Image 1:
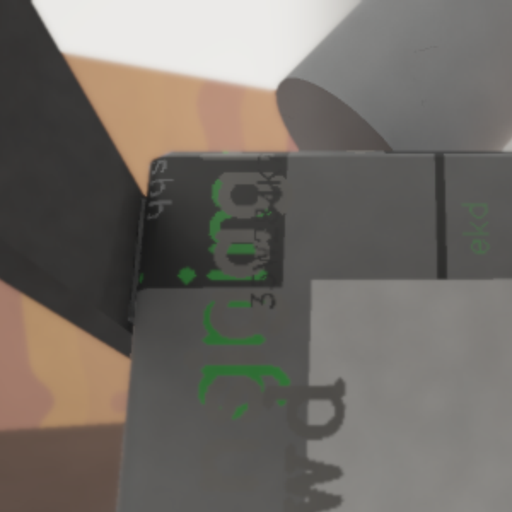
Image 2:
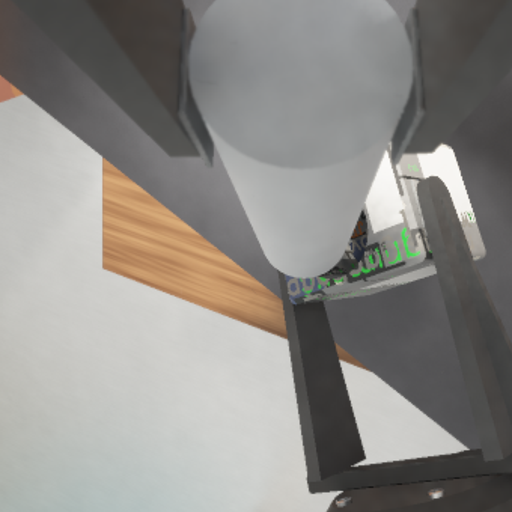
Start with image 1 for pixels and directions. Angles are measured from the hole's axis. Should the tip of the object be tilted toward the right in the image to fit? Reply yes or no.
yes
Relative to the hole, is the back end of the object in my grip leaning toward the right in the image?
Yes
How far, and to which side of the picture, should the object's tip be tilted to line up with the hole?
40° to the right
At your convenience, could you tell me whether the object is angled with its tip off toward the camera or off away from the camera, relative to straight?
Away
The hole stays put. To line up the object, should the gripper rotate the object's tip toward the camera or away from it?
Rotate the tip 5° toward the camera.
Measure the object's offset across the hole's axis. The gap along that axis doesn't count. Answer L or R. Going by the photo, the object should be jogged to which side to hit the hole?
R
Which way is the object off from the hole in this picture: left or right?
left
